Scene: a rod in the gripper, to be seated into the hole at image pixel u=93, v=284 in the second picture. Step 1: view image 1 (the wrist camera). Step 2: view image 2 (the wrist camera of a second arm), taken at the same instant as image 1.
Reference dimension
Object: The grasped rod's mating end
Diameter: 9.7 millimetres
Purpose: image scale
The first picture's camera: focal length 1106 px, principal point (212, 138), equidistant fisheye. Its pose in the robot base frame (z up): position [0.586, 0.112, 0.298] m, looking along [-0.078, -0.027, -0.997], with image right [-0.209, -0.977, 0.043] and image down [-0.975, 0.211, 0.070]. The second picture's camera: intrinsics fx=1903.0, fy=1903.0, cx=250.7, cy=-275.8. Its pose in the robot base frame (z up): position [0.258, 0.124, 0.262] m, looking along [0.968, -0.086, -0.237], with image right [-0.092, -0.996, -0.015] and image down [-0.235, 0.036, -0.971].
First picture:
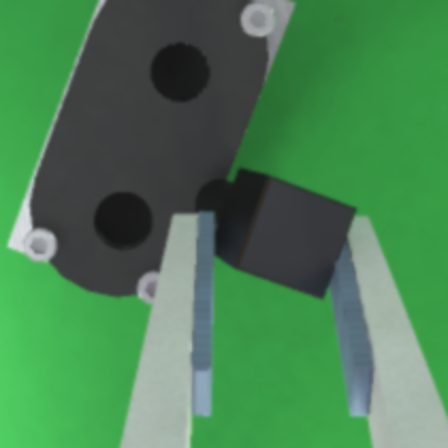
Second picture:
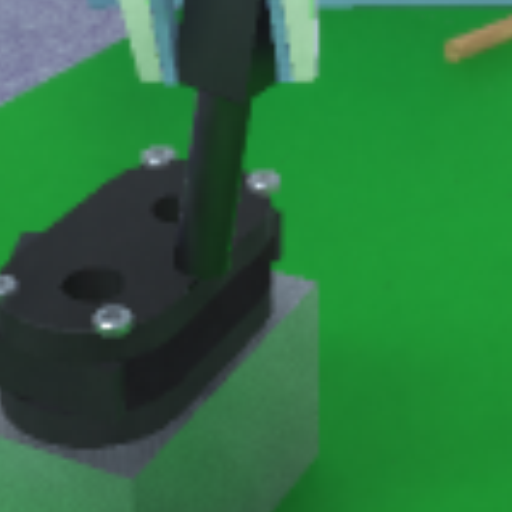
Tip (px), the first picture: (220, 204)
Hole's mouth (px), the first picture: (123, 221)
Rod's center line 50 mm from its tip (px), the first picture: (288, 234)
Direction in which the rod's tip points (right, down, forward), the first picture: [-0.19, -0.03, 0.98]
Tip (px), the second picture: (200, 264)
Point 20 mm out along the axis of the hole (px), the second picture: (89, 178)
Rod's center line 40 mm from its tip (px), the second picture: (231, 51)
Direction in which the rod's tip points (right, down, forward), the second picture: [-0.14, 0.97, 0.21]
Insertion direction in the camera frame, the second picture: [0.02, 0.97, 0.24]
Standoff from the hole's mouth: 2.7 mm
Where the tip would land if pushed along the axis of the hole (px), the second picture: (200, 279)
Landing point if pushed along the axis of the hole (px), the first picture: (219, 202)
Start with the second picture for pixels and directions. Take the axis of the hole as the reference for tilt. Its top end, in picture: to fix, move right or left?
left
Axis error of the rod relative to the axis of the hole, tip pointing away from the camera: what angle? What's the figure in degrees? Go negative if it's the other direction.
-1
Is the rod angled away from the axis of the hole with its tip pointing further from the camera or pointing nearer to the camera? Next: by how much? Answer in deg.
Nearer, 1°
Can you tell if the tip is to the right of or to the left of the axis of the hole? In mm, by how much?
Right, 18.6 mm
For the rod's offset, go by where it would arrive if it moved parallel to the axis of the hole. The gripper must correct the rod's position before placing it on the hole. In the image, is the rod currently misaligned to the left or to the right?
To the right
